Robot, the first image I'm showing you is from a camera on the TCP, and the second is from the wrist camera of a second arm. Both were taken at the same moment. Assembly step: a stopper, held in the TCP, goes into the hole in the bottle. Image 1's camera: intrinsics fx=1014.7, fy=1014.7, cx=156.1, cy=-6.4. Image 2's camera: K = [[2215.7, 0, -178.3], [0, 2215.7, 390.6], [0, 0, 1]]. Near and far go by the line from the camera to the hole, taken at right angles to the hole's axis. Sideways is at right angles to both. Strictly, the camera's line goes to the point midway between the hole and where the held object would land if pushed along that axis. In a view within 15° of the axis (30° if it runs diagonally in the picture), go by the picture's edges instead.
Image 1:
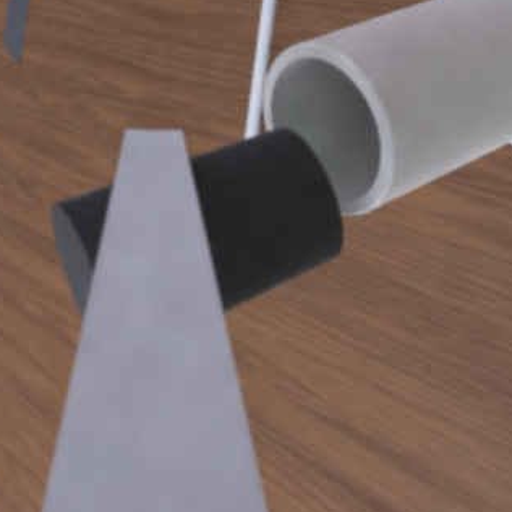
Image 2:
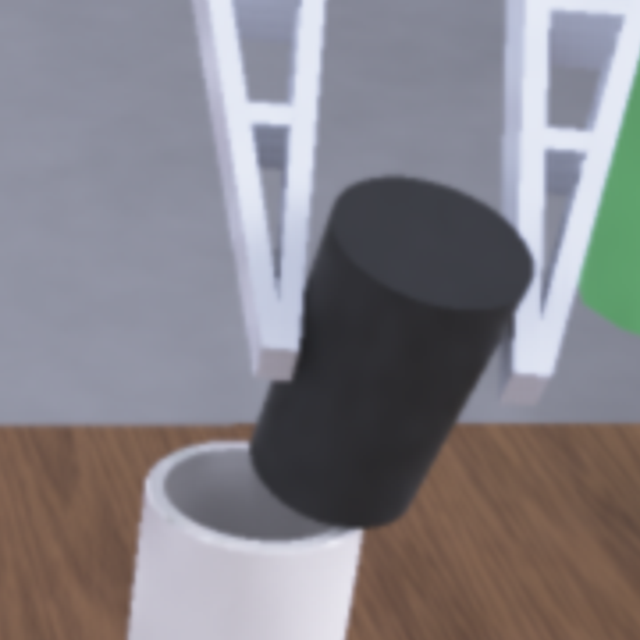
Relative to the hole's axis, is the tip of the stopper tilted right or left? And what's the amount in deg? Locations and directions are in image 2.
left, 10.9 degrees
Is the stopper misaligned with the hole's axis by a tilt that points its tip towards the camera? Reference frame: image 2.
no
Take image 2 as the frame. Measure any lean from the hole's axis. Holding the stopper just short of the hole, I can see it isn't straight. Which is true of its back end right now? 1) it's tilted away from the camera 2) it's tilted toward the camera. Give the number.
2
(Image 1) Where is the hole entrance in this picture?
[322, 130]
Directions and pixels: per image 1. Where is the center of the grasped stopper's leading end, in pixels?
[304, 192]
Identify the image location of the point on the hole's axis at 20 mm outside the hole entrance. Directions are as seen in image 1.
[218, 172]
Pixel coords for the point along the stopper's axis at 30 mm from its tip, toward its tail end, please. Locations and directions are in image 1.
[115, 270]
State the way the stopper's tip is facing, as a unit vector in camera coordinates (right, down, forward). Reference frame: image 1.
[0.90, -0.29, 0.32]
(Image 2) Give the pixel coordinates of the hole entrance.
[255, 493]
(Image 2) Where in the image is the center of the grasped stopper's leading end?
[331, 467]
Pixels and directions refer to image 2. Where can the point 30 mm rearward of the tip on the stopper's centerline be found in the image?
[417, 275]
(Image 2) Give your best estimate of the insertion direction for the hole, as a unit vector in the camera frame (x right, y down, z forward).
[-0.03, 0.88, 0.47]
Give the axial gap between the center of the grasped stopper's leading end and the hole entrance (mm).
4.0 mm
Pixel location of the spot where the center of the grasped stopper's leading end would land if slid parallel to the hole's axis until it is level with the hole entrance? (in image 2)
[327, 496]
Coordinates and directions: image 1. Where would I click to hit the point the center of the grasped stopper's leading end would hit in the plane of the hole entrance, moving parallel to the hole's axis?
[323, 184]
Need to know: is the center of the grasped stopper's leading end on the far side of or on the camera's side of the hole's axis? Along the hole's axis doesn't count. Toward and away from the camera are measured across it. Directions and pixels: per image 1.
far side
